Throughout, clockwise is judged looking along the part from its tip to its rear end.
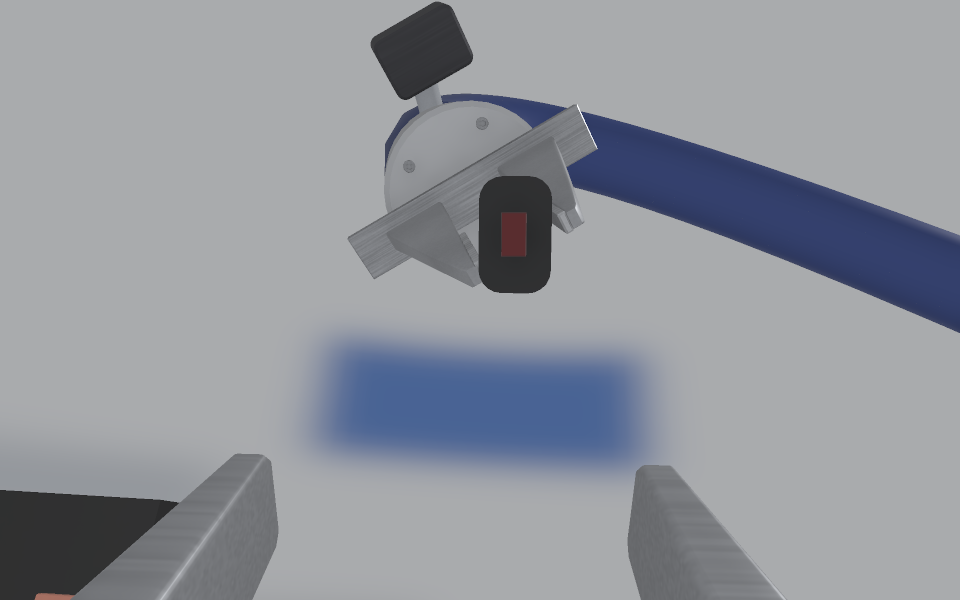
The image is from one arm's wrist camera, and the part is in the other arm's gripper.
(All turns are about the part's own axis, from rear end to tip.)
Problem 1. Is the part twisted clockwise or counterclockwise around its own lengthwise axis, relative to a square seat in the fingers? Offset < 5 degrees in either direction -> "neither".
Clockwise
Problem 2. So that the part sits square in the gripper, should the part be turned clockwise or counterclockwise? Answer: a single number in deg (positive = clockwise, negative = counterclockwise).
-30.8
